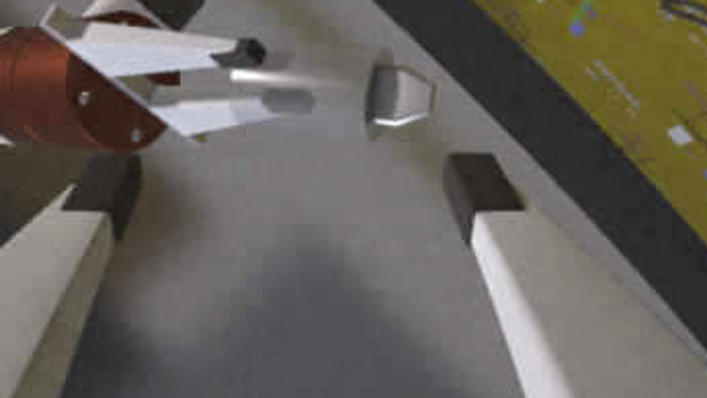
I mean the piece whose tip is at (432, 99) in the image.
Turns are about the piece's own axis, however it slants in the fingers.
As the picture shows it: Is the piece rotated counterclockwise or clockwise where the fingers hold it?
counterclockwise

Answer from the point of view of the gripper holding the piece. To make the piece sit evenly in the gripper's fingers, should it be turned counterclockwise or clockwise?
counterclockwise

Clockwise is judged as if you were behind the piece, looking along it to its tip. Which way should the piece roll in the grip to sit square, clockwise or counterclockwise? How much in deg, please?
counterclockwise, 20 degrees

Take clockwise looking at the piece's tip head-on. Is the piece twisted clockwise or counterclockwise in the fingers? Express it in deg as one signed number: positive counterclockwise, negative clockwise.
20
